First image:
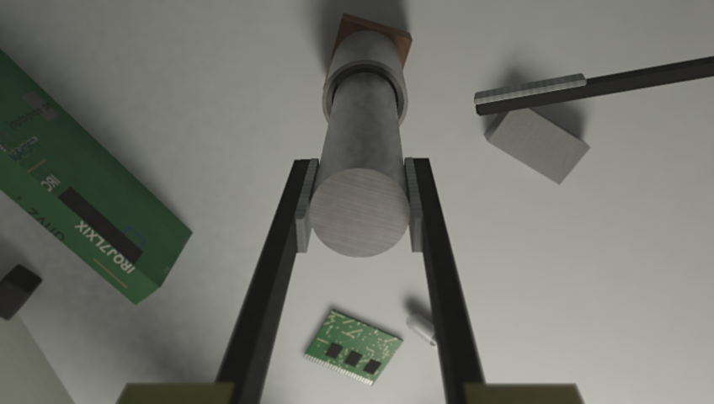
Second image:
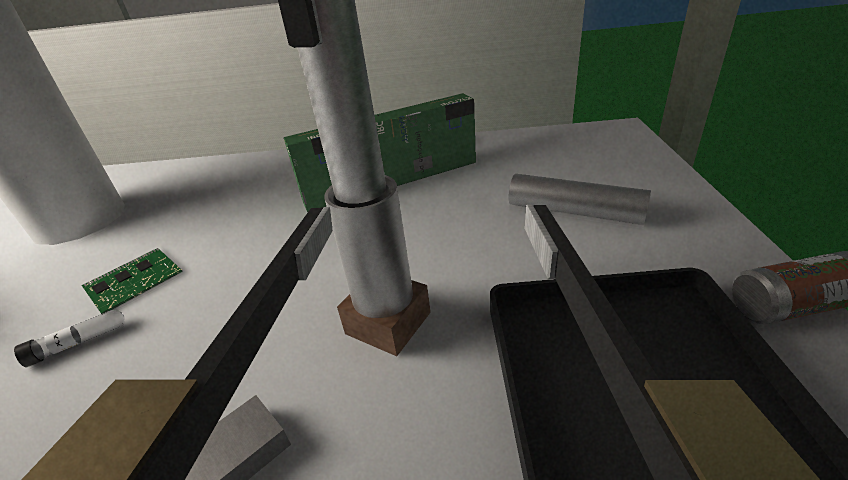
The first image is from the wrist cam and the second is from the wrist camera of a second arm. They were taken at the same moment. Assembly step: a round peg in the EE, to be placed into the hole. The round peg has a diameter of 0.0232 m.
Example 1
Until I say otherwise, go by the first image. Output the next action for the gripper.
It's lined up and straight, so push it straight in.
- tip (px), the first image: x=364, y=103
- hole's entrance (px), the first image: x=364, y=103
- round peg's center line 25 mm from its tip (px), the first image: x=363, y=124
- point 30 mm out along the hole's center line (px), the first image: x=363, y=128
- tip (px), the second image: x=360, y=189
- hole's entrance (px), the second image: x=360, y=190
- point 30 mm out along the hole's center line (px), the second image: x=347, y=125
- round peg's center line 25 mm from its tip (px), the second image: x=349, y=136
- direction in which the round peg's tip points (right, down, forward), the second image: [0.10, 0.81, 0.58]
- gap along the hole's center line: 0.000 m
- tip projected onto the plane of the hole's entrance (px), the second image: x=360, y=190
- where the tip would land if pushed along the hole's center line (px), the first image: x=364, y=103

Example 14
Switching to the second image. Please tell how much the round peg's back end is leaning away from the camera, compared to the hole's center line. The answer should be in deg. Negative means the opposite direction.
0
